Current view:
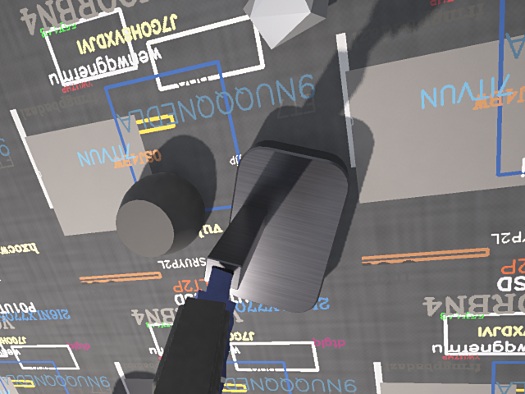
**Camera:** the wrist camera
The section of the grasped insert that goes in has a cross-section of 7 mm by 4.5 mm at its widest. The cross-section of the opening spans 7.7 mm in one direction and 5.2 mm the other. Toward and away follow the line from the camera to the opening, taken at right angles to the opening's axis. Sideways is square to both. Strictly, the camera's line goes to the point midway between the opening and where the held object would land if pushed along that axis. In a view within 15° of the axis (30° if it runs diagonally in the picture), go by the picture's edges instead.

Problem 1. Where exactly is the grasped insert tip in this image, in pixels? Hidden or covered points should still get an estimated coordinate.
(220, 275)
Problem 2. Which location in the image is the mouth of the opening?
(222, 274)
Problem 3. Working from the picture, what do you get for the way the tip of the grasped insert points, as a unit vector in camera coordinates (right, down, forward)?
[0.03, -0.46, 0.89]
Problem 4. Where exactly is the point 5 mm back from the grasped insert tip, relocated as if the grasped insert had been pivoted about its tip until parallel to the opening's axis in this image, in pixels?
(215, 284)
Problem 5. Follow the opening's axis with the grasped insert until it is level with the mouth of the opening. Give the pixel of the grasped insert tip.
(223, 270)
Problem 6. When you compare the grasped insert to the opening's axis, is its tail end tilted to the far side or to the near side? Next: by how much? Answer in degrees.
Far side, 2°
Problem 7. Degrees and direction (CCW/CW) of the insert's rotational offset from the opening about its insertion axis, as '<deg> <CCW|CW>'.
15 CW
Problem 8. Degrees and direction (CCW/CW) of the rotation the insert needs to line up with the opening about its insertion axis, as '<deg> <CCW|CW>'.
15 CCW
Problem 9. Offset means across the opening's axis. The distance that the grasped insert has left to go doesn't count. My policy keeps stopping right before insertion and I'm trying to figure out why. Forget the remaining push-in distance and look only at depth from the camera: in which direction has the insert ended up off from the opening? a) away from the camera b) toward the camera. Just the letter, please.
b
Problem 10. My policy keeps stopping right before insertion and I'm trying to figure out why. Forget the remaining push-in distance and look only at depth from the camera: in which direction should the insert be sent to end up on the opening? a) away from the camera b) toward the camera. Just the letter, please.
a
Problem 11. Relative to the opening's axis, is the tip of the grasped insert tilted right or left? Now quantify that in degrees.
Left, 11°
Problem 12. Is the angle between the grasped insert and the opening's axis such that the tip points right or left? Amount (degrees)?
Left, 11°
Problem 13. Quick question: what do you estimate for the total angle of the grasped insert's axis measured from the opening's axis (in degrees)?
11°
